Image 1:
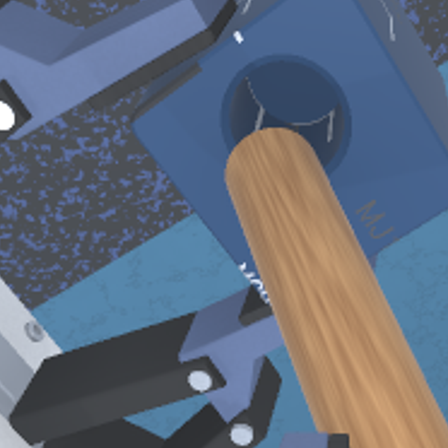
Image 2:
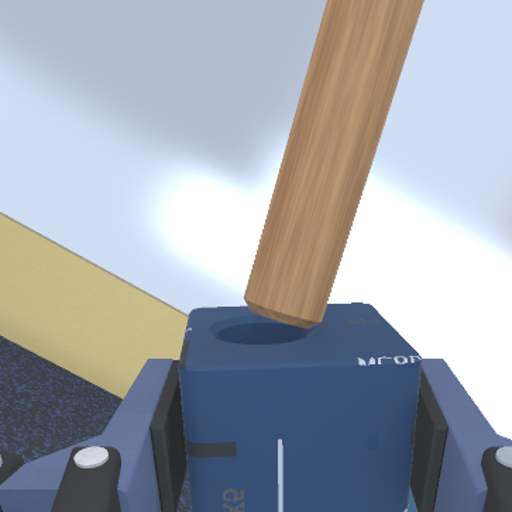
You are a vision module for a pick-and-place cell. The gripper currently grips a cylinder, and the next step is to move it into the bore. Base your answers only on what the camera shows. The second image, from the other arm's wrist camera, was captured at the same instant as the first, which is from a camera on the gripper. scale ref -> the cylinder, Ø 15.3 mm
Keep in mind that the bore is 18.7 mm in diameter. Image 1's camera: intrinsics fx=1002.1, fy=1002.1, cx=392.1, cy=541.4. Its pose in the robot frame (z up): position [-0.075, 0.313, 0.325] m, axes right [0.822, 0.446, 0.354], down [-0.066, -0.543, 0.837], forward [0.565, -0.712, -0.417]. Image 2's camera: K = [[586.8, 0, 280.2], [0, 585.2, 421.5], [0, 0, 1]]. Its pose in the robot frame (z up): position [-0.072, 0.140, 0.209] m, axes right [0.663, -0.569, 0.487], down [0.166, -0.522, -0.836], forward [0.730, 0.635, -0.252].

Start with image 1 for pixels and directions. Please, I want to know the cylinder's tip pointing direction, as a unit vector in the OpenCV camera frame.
[-0.30, -0.74, 0.60]
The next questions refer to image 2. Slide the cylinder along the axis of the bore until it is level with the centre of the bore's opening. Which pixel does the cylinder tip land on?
(280, 335)
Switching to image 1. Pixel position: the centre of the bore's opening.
(286, 124)
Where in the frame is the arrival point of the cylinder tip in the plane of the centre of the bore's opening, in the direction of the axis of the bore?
(271, 160)
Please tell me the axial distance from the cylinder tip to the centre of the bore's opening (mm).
3 mm
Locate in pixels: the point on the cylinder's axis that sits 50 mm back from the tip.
(352, 360)
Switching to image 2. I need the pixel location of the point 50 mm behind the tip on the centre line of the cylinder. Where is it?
(367, 28)
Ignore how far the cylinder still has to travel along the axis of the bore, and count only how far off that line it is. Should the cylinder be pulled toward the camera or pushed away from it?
pushed
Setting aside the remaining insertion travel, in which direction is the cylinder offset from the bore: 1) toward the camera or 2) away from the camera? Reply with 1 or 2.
1
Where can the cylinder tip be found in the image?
(280, 318)
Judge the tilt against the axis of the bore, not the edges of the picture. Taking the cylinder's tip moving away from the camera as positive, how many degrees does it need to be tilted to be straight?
9°
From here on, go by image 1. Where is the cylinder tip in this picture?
(269, 167)
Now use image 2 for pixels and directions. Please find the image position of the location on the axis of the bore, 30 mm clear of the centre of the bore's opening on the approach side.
(257, 164)
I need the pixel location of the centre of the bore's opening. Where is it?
(261, 328)
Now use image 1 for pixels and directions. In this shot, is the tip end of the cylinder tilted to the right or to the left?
It's tilted to the left.
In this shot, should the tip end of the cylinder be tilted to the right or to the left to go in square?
It should be tilted to the right.
